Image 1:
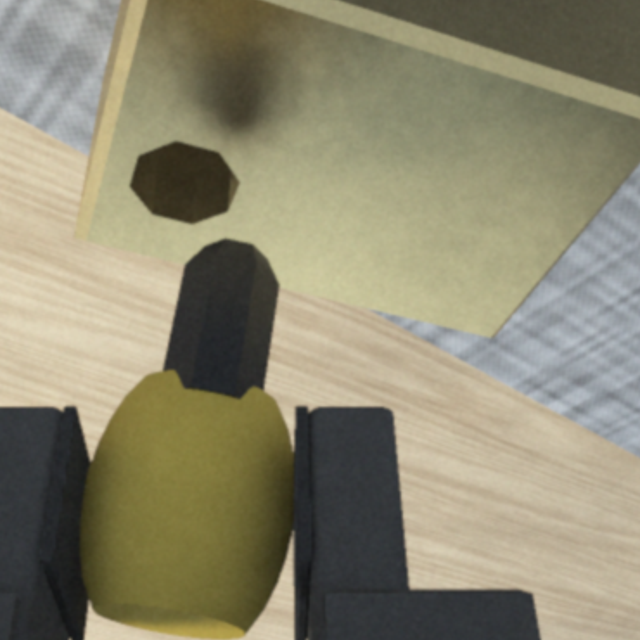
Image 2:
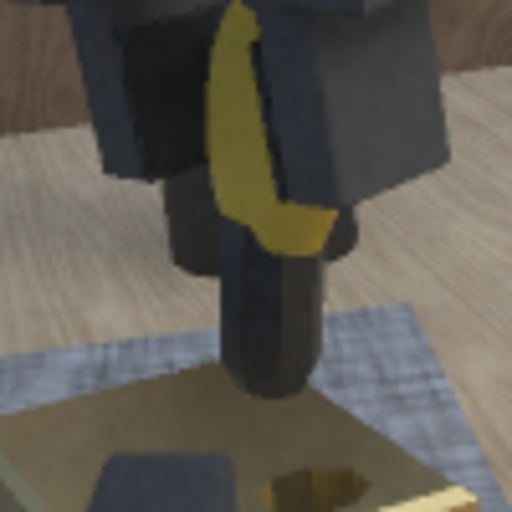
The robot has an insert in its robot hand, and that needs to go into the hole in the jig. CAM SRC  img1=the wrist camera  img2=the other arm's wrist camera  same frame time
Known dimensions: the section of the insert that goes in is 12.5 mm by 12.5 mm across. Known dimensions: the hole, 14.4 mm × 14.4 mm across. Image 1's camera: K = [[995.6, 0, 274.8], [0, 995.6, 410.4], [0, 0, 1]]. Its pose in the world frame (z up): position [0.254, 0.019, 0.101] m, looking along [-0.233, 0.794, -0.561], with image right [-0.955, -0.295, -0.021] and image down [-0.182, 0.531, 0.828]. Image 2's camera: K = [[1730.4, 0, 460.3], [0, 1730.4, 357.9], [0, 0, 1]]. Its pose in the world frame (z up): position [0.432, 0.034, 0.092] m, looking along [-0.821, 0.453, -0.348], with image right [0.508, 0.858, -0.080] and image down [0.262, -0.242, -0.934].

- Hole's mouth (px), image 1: (184, 184)
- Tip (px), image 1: (234, 260)
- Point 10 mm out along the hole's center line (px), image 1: (179, 236)
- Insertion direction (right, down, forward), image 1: [0.02, -0.83, 0.56]
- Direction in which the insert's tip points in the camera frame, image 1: [0.12, -0.87, 0.48]
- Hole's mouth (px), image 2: (313, 490)
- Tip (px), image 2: (271, 386)
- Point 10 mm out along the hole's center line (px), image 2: (304, 421)
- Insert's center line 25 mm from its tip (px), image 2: (274, 205)
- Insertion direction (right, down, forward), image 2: [0.08, 0.93, 0.35]
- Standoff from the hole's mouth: 12.9 mm
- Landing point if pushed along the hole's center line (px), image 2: (282, 474)
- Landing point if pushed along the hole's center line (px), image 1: (238, 192)
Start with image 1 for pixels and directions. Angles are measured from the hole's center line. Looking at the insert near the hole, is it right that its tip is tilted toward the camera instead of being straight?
Yes
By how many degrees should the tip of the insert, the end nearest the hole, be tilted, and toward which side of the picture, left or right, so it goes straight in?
5° to the left
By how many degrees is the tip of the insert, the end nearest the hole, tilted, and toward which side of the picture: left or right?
5° to the right
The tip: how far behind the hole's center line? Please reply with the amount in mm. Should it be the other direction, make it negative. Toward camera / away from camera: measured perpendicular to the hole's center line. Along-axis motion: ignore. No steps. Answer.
0.4
